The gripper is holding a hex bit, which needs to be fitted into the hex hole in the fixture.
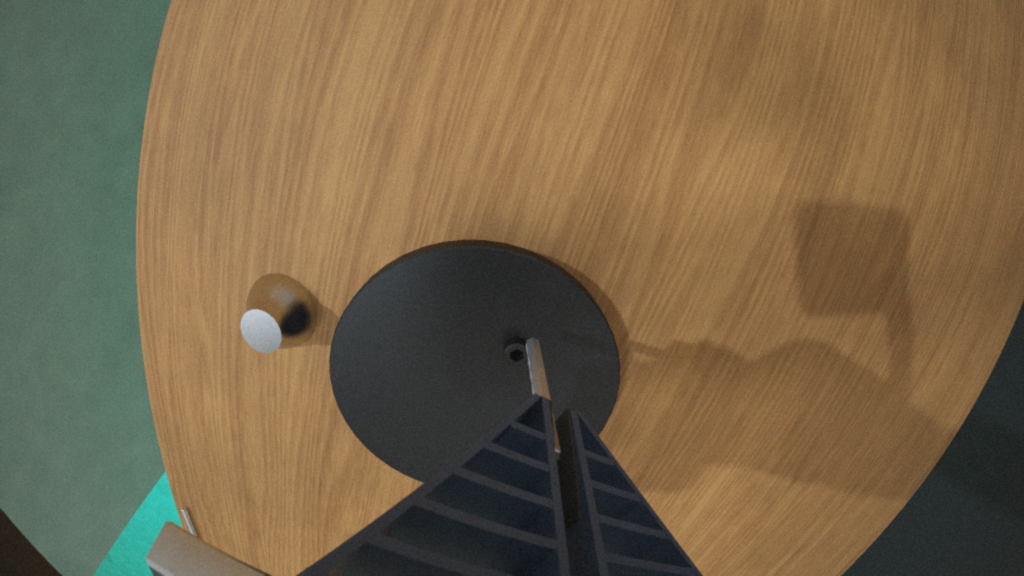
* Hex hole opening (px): (516, 355)
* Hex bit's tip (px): (532, 343)
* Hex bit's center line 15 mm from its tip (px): (536, 370)
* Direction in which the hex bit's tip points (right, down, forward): [-0.04, -0.36, 0.93]
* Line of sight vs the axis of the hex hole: 30°
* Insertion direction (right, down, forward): [-0.04, -0.36, 0.93]
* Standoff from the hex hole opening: 6.8 mm
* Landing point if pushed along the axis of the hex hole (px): (530, 332)
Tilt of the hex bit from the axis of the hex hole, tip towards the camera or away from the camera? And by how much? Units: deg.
0°
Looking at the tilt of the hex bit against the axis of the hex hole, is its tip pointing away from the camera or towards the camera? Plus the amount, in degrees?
0°
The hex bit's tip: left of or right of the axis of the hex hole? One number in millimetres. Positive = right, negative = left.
5.1
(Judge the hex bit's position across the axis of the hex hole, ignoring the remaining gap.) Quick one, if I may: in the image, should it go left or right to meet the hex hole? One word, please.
left
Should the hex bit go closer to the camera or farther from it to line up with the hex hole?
Farther
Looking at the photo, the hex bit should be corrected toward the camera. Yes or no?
No
